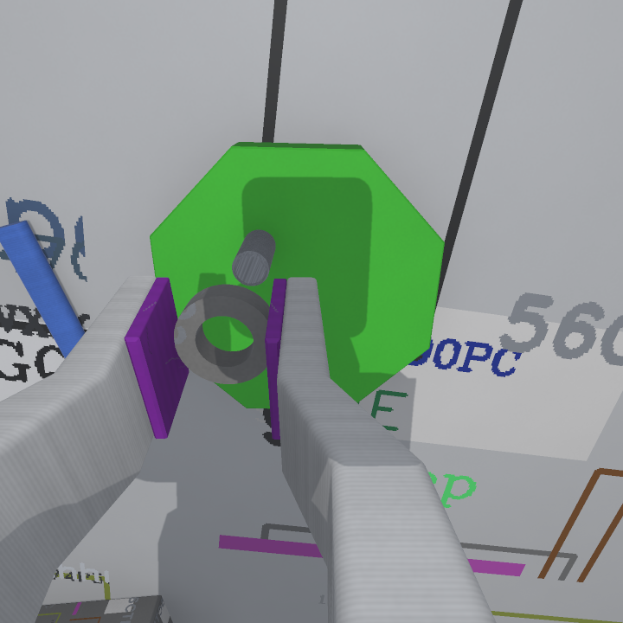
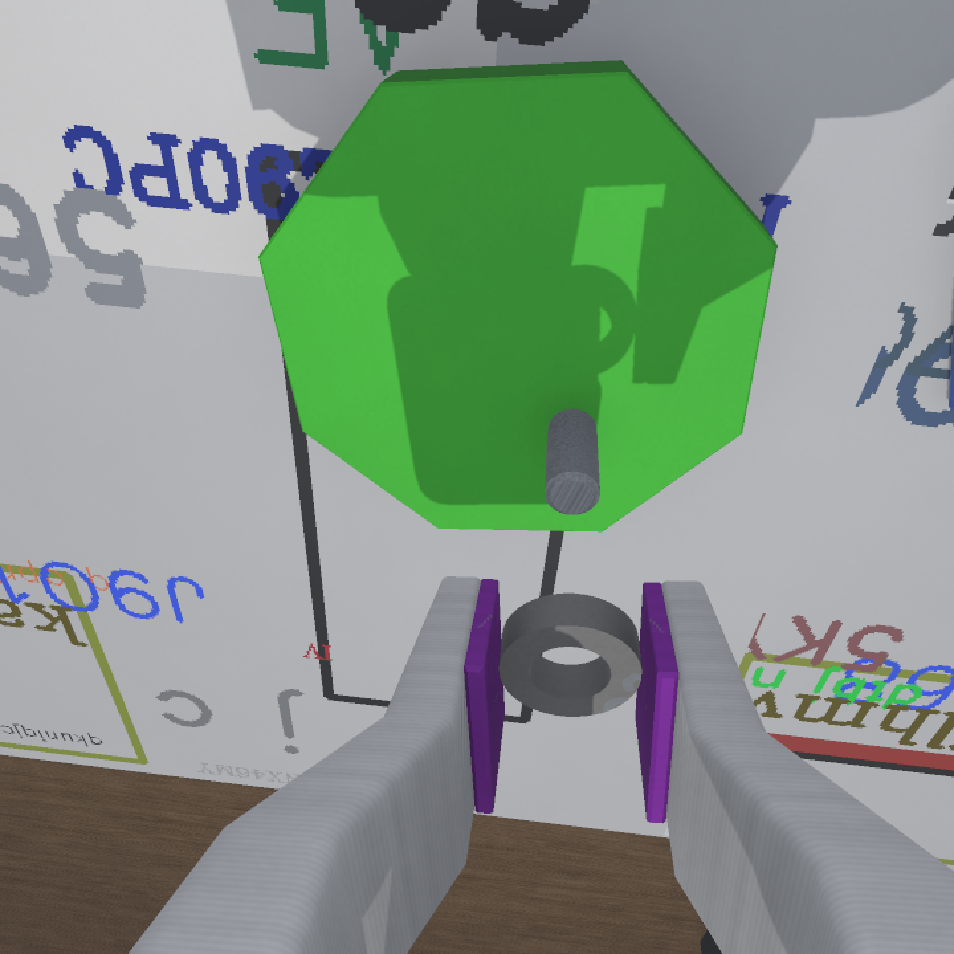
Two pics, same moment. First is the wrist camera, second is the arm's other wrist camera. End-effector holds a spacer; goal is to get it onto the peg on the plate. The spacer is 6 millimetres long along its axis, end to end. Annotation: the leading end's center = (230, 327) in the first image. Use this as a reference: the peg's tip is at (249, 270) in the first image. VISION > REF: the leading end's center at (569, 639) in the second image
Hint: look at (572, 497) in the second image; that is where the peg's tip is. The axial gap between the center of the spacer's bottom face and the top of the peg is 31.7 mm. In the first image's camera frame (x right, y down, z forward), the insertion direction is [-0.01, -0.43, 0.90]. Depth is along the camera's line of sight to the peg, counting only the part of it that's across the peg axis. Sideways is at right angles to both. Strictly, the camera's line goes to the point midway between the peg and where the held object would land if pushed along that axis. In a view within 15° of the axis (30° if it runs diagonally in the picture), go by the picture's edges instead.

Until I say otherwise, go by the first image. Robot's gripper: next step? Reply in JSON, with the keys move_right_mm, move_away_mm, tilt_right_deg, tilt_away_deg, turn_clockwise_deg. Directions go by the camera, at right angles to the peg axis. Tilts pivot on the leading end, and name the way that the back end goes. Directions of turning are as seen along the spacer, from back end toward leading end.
{"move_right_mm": -0.4, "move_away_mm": -0.1, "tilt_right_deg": 0, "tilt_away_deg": 0, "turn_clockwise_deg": 0}

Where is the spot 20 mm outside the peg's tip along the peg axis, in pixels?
(237, 302)

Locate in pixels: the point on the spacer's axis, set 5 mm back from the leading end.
(225, 340)

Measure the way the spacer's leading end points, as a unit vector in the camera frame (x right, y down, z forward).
[0.00, -0.43, 0.90]

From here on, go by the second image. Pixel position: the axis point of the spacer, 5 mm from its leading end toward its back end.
(569, 668)

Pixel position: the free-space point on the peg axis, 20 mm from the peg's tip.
(572, 580)

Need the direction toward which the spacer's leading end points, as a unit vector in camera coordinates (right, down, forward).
[0.09, -0.60, 0.80]

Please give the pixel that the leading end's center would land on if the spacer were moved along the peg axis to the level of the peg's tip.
(570, 496)

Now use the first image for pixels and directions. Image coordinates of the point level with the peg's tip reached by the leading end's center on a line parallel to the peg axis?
(251, 271)
